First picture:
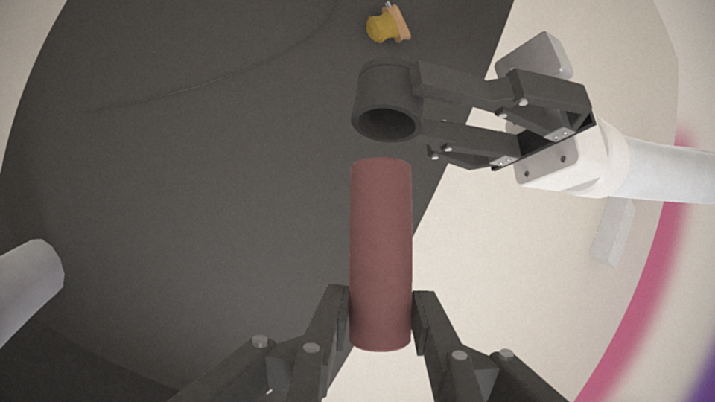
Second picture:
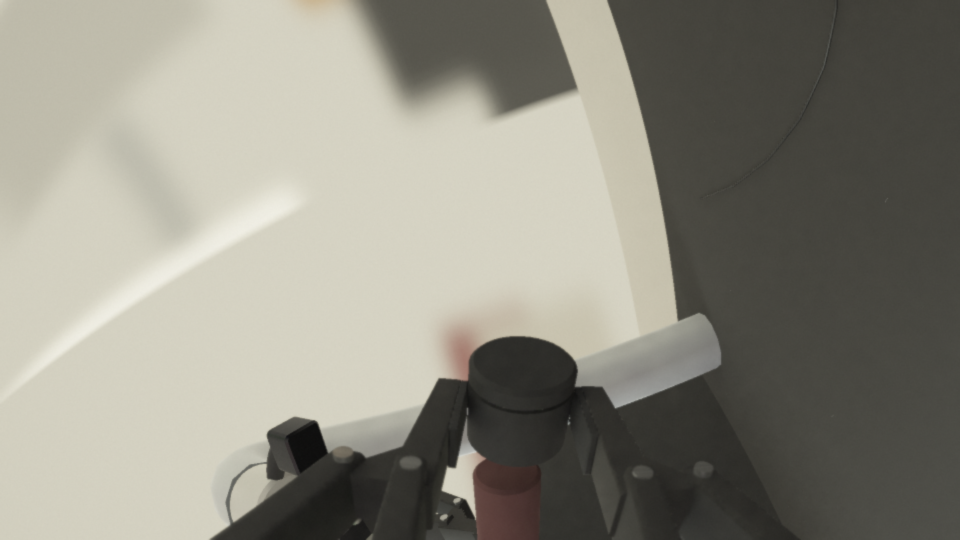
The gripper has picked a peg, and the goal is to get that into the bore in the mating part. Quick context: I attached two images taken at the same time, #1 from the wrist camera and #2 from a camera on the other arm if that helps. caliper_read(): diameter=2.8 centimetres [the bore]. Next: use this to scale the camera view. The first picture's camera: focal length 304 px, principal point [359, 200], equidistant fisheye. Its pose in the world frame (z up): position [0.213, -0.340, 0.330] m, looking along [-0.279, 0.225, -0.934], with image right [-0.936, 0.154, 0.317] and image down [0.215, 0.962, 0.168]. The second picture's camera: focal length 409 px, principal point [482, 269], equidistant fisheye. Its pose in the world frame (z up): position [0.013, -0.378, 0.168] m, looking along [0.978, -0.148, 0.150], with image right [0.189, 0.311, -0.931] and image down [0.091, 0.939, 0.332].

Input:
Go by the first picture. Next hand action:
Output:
Tilt the peg's back end 7 degrees to the left and 9 degrees toward the viewer, pivoting on its tip. Shift the peg 0.6 mm to the right and 2.0 mm away from the viewer. Then guide it straight in.
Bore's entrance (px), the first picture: [386, 125]
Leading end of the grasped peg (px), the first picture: [380, 165]
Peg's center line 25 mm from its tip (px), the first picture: [381, 221]
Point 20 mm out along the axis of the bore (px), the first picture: [382, 162]
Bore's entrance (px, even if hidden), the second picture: [515, 432]
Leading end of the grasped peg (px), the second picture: [506, 470]
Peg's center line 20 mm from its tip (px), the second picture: [507, 507]
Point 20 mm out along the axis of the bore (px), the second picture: [511, 469]
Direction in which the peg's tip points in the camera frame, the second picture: [-0.05, -0.98, -0.17]
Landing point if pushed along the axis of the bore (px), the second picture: [511, 429]
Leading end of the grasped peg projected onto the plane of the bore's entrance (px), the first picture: [385, 122]
